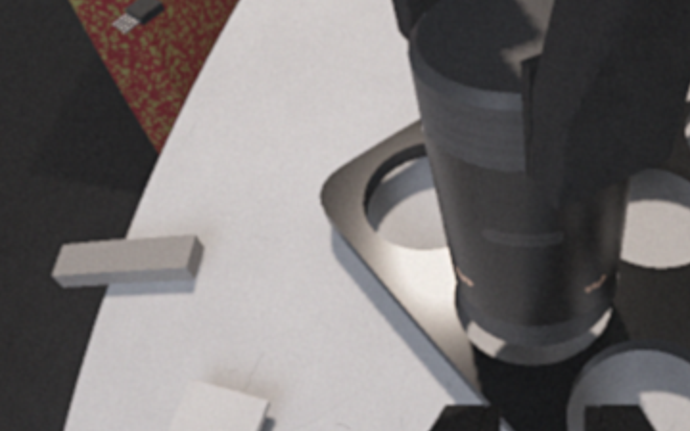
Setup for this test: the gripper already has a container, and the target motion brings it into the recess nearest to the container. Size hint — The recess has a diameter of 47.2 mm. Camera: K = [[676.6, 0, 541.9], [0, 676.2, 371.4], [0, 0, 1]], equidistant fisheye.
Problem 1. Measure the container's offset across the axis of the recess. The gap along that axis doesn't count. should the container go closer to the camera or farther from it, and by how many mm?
farther from the camera, 4.2 mm

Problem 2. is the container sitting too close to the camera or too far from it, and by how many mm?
too close to the camera, 4.2 mm

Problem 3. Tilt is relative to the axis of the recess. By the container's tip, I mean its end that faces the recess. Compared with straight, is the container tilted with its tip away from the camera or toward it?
It's tilted with its tip toward the camera.

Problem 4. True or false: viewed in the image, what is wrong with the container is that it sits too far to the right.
True

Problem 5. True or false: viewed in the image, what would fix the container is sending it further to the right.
False
